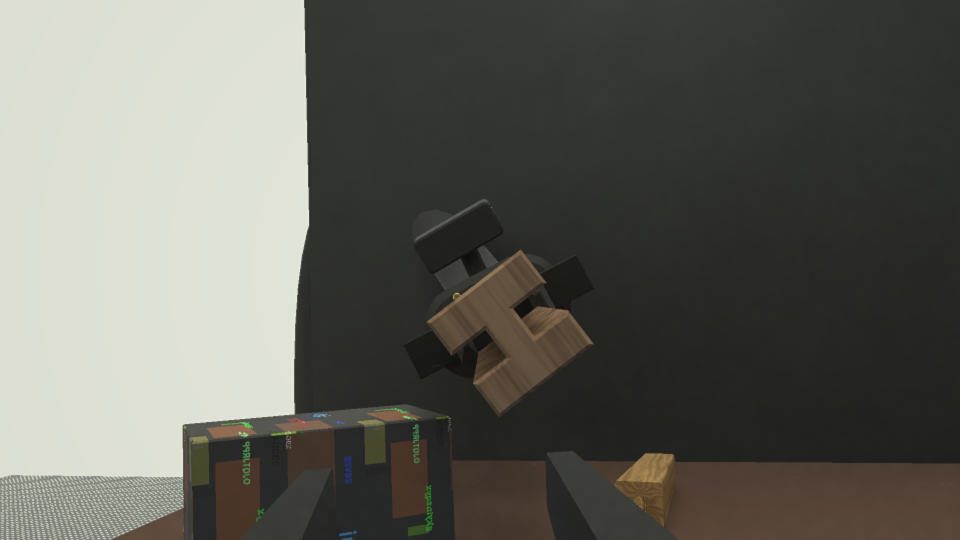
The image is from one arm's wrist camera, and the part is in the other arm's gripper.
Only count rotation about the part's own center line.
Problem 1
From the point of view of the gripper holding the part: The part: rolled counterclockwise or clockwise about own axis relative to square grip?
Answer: clockwise

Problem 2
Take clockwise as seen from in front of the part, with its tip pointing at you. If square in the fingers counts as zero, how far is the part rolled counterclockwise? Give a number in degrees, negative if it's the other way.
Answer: +10.1

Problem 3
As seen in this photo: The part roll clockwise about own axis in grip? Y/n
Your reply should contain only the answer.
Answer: no

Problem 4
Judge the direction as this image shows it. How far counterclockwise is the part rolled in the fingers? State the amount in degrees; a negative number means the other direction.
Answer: +10.1
